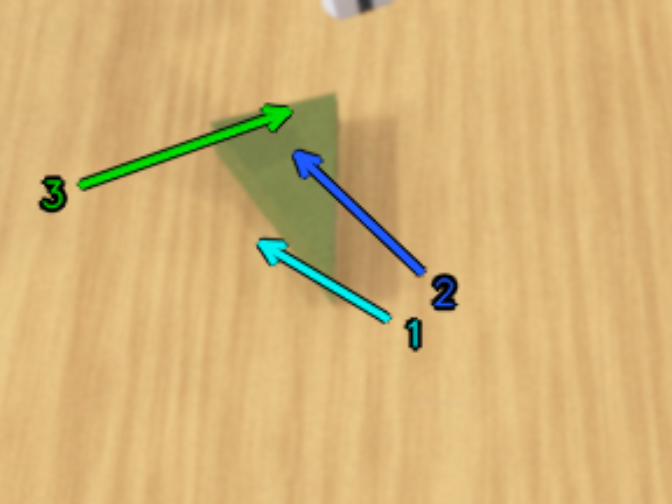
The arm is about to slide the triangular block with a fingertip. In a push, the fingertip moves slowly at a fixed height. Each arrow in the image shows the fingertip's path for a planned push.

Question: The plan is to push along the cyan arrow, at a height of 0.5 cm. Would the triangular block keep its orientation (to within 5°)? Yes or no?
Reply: No
